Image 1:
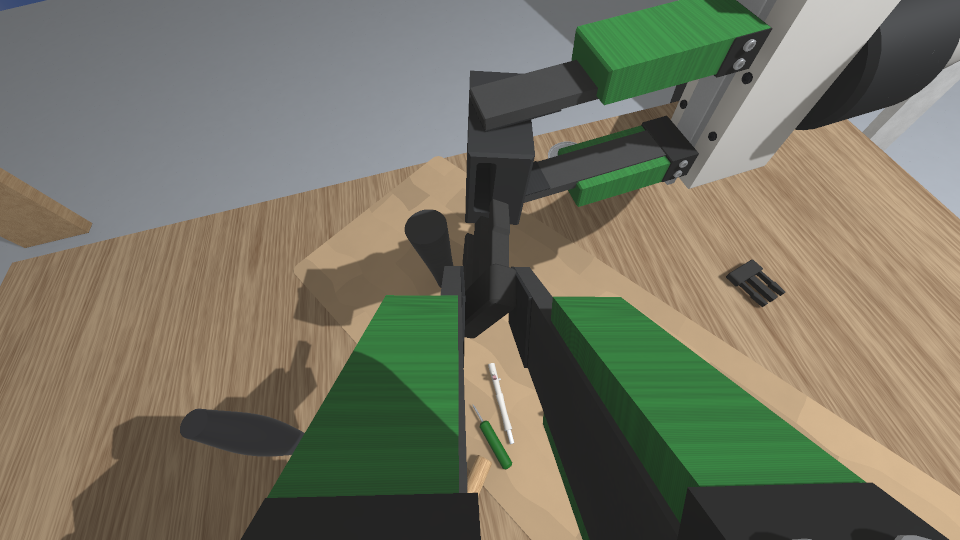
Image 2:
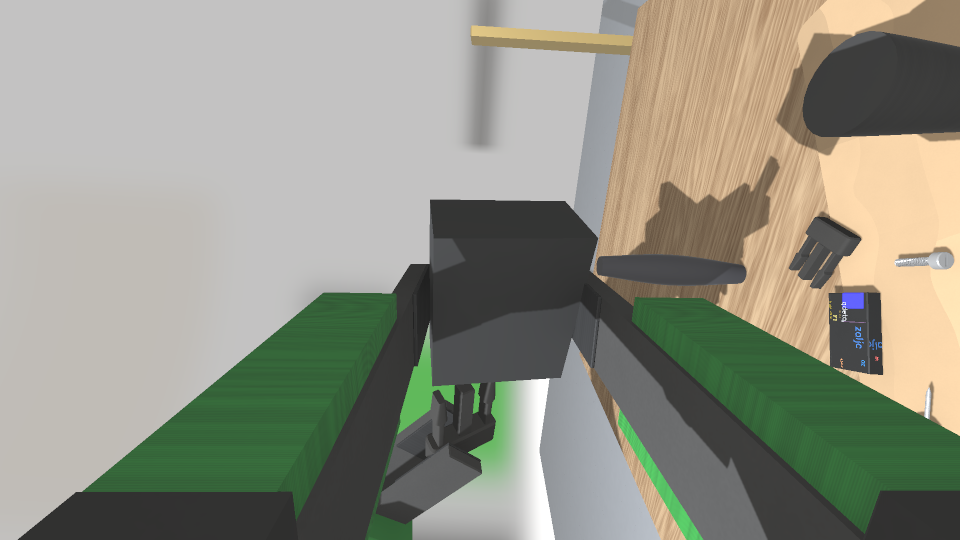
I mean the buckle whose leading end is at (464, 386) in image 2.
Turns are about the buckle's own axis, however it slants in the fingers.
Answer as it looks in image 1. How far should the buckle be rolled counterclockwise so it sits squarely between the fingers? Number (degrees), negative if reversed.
21.8
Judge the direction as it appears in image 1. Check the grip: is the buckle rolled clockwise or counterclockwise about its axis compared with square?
Clockwise
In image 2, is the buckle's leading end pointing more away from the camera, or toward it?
Toward
